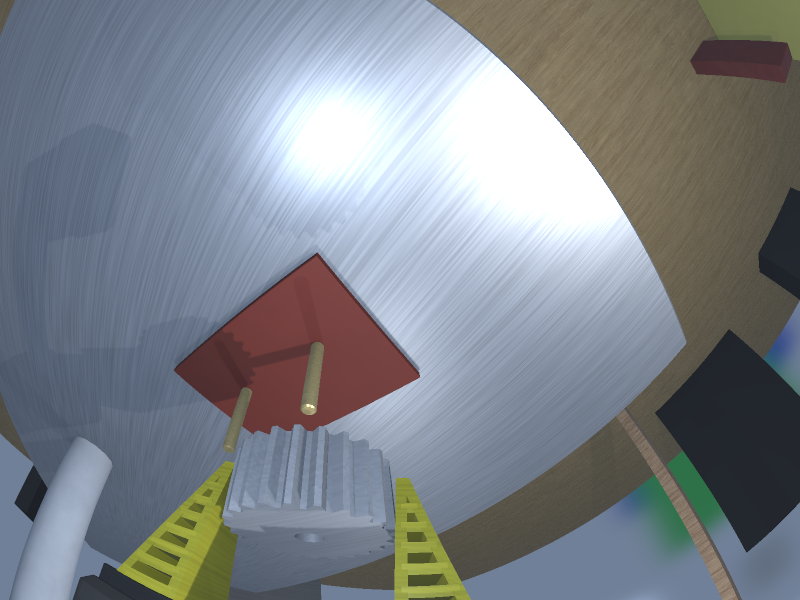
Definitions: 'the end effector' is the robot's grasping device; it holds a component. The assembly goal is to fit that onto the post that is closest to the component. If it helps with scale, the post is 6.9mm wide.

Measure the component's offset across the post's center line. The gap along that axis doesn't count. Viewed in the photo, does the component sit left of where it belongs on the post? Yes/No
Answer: No
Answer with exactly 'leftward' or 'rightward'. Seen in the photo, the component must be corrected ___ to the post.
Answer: leftward
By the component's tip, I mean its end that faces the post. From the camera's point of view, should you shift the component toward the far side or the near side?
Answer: The far side
